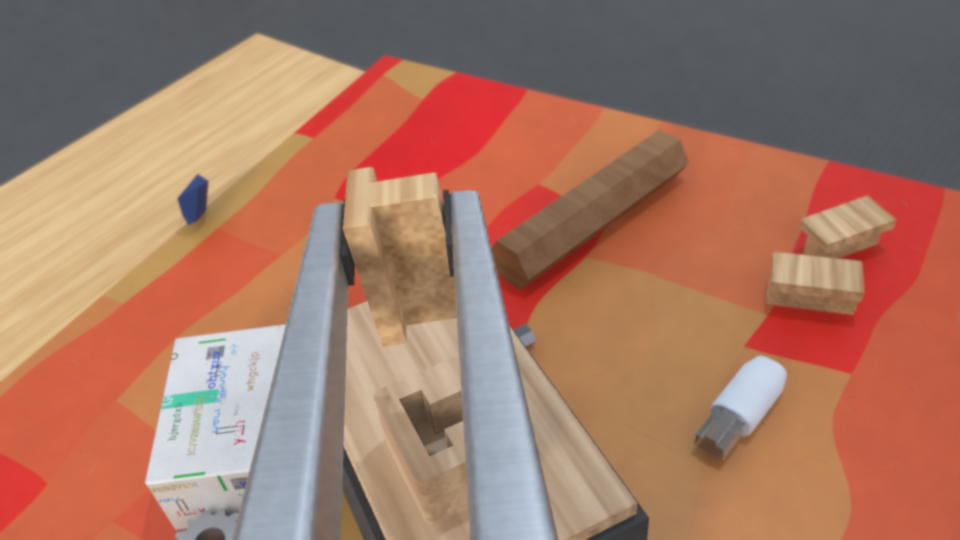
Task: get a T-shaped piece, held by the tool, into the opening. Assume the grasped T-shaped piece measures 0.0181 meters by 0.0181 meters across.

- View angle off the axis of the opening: 38 deg

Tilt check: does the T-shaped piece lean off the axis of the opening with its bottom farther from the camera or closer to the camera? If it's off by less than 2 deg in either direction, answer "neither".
neither

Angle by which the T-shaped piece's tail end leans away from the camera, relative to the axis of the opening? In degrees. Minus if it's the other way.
1
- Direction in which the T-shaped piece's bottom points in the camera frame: [0.15, 0.71, 0.69]
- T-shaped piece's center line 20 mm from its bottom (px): (405, 245)
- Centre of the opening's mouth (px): (449, 411)
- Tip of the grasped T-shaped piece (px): (423, 311)

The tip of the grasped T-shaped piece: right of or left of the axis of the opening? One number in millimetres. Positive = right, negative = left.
-1.6

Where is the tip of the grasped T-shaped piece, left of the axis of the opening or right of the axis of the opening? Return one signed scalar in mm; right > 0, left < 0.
-1.6
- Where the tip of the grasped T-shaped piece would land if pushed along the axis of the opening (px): (439, 394)

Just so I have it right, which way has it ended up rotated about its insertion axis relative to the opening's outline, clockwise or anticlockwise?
Clockwise
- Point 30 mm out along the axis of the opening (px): (434, 327)

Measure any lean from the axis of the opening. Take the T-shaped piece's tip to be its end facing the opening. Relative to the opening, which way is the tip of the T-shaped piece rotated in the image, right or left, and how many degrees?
Right, 3 degrees

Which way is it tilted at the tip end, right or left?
right

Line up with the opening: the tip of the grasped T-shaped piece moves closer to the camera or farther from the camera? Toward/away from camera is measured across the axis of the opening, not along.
Closer

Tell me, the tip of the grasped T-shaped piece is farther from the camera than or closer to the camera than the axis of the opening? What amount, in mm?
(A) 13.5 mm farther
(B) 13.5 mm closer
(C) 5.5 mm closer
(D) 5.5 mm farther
D
